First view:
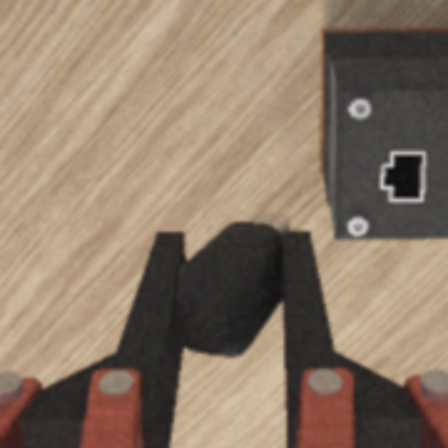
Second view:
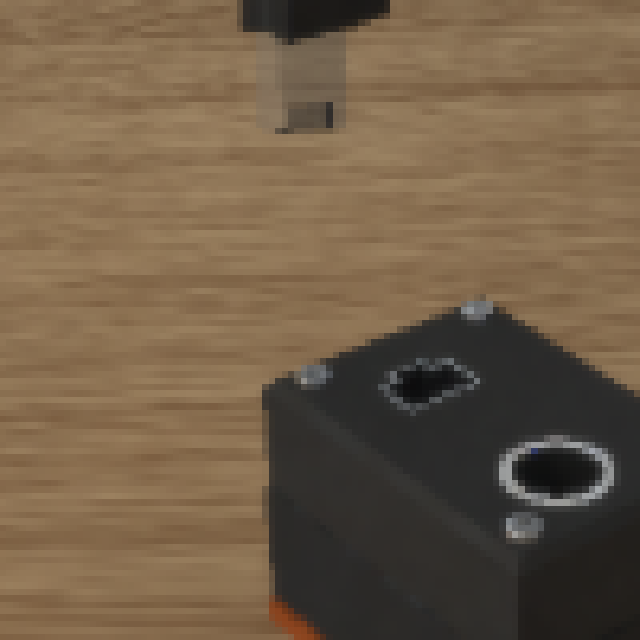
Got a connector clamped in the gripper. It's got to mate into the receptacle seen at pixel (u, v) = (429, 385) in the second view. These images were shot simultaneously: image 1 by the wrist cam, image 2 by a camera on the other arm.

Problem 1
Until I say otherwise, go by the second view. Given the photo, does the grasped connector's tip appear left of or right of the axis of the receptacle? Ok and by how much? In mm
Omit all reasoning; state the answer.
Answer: Left, 18.0 mm

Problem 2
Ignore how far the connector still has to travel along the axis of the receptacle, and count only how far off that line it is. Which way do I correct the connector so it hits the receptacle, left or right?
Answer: right

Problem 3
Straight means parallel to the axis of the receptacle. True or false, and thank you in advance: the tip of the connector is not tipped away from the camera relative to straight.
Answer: True

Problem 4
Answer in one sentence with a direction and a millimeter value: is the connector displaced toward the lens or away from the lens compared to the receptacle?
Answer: It is displaced 26.6 mm away from the lens.

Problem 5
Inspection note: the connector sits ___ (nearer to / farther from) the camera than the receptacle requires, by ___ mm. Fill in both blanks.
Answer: Farther from, 26.6 mm

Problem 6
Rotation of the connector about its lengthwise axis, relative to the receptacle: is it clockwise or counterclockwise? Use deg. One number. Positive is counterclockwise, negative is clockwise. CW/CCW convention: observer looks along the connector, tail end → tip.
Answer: 0.0
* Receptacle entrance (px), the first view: (407, 176)
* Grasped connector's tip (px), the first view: (274, 240)
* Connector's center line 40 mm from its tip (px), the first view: (208, 314)
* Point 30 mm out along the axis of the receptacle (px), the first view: (430, 242)
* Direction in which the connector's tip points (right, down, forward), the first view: [0.30, -0.10, 0.95]
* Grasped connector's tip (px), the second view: (300, 129)
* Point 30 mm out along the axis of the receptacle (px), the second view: (426, 202)
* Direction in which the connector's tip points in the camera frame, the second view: [-0.01, 0.99, 0.14]
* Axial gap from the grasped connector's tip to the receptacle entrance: 29.1 mm
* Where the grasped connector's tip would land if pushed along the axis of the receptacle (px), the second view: (307, 298)
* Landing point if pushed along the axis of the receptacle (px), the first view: (273, 176)
